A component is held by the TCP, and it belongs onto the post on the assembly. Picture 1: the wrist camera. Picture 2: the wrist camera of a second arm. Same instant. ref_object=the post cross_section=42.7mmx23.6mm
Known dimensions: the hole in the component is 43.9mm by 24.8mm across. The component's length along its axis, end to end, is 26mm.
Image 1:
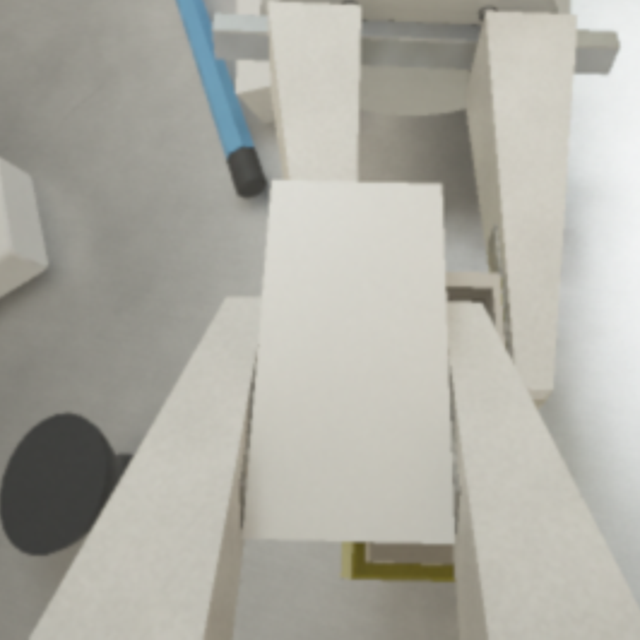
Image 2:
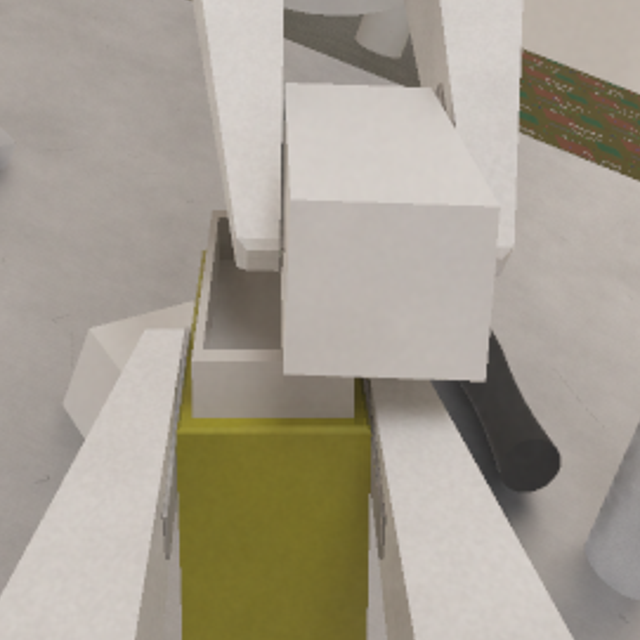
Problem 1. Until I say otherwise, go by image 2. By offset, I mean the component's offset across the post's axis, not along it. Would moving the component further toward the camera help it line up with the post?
No

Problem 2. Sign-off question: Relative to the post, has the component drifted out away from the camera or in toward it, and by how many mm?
In toward the camera, 3.6 mm

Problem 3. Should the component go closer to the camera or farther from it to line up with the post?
Farther

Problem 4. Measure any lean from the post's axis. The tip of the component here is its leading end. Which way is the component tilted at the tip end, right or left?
Left

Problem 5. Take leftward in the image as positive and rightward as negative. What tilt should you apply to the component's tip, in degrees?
-2°

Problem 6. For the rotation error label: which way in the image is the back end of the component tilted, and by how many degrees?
Right, 2°

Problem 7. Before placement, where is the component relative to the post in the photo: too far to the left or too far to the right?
It's too far to the right.

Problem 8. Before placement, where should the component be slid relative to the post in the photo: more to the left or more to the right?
It should be slid more to the left.

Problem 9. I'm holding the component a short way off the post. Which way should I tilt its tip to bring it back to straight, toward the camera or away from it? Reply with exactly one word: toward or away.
away

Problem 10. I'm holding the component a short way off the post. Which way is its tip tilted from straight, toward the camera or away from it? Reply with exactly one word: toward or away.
toward

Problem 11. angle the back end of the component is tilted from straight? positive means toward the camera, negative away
-2°
